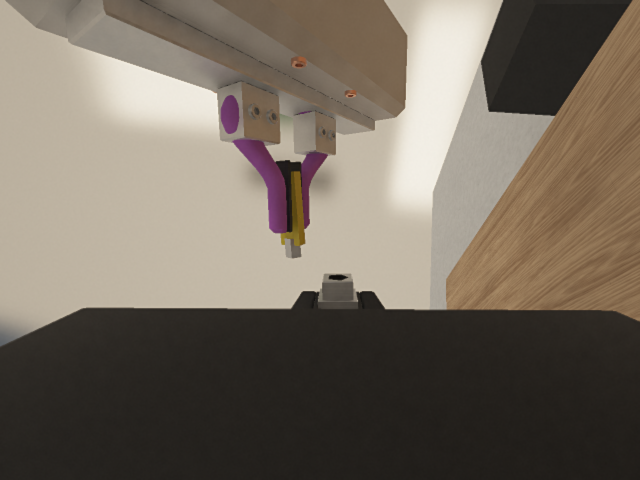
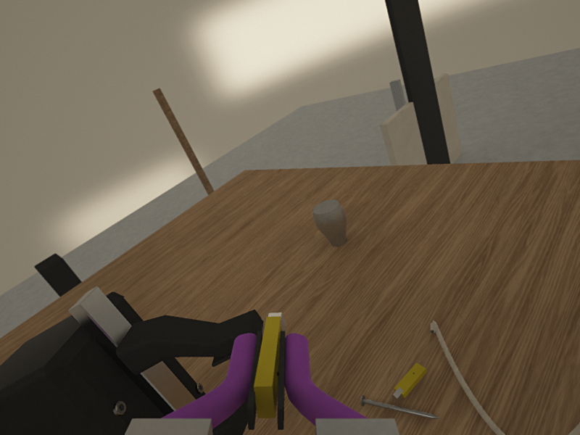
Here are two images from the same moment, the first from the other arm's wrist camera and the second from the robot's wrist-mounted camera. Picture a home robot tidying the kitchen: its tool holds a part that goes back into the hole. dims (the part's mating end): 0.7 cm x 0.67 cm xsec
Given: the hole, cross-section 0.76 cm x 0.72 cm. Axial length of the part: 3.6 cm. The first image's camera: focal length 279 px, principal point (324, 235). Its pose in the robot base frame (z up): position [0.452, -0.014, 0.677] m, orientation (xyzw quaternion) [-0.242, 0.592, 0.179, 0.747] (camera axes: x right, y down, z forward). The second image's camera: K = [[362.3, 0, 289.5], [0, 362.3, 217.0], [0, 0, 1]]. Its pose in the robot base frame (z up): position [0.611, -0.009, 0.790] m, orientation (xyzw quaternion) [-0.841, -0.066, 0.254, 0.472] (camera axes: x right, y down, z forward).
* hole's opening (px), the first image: (337, 277)
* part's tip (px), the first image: (294, 256)
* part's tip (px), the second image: (276, 320)
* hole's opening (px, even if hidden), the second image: (251, 380)
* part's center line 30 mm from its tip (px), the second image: (267, 384)
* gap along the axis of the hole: 2.4 mm
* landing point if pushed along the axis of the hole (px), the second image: (276, 316)
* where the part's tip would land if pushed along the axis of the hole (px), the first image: (294, 261)
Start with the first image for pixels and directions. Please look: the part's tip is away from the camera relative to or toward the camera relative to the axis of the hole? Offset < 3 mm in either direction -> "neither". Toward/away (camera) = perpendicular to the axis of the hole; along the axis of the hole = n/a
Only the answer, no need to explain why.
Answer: away
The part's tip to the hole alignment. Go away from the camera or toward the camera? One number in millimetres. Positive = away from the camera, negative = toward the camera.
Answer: -24.1
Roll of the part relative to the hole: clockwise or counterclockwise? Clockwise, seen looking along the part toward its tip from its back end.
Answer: clockwise
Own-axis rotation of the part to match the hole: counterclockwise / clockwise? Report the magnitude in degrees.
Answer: counterclockwise, 27°
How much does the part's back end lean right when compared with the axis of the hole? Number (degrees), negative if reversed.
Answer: -3
